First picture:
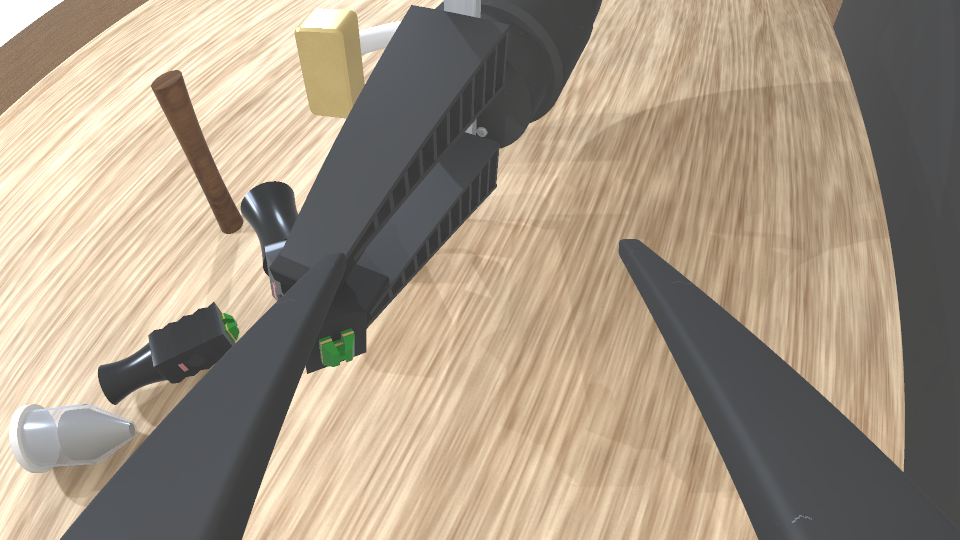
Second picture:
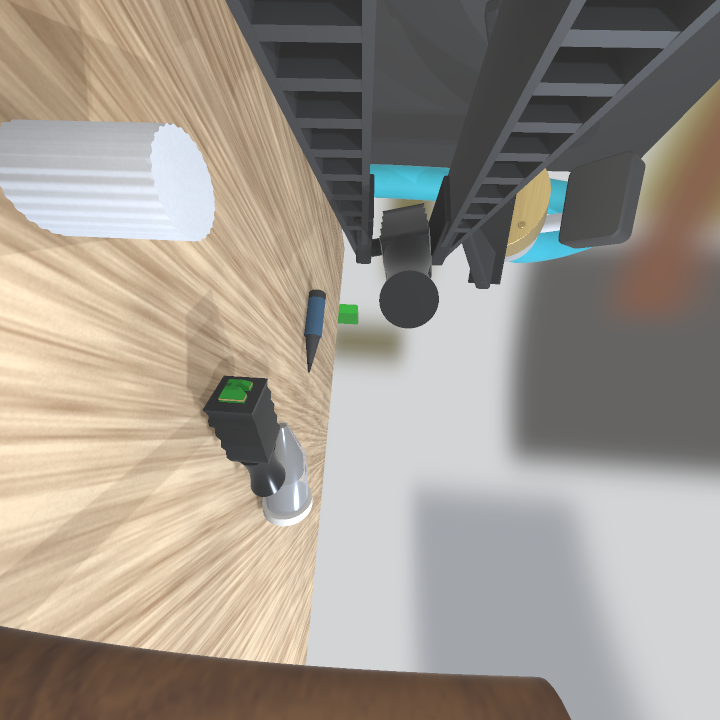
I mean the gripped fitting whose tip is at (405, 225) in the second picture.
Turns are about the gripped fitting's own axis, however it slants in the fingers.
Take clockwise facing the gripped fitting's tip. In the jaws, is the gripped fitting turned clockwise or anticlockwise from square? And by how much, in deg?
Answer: 13 degrees clockwise
